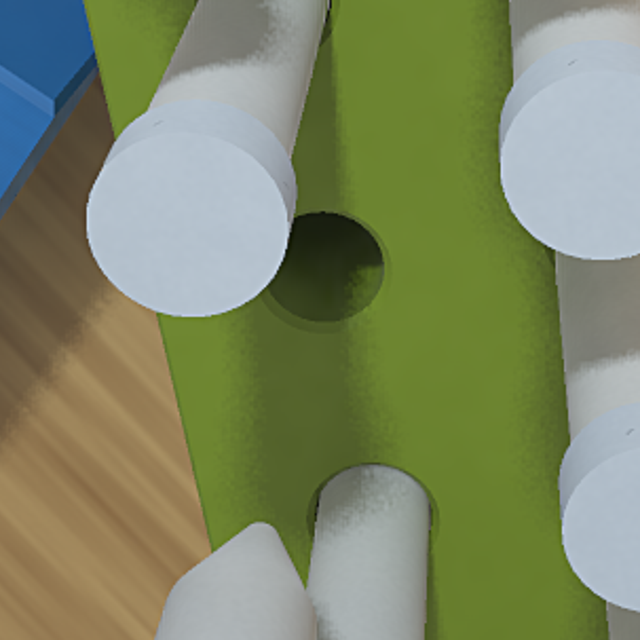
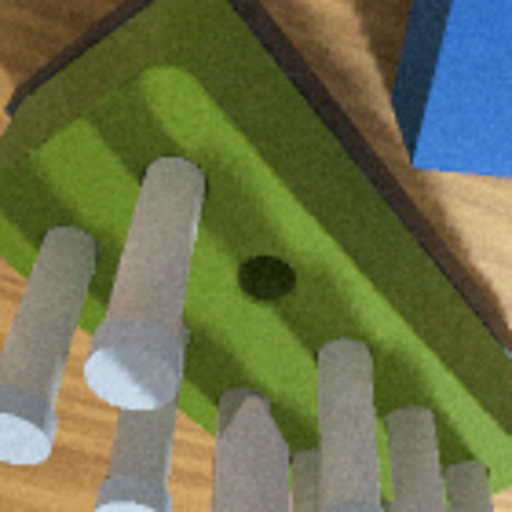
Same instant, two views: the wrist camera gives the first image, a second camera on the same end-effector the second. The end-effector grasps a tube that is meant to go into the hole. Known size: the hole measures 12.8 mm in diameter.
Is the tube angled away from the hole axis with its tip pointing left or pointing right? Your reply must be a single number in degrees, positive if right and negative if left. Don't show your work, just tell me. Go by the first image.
1.6

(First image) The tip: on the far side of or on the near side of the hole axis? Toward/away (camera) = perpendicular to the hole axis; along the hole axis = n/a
far side
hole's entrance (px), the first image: [322, 271]
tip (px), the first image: [260, 538]
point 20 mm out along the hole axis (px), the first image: [304, 373]
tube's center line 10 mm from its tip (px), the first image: [242, 616]
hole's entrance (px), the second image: [265, 281]
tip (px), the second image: [253, 401]
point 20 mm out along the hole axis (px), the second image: [261, 349]
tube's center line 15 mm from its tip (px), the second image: [252, 470]
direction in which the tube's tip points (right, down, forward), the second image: [-0.12, -0.58, 0.81]
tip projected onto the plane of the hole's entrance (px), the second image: [263, 262]
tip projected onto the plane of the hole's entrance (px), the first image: [303, 314]

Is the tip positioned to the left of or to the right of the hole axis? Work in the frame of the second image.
left
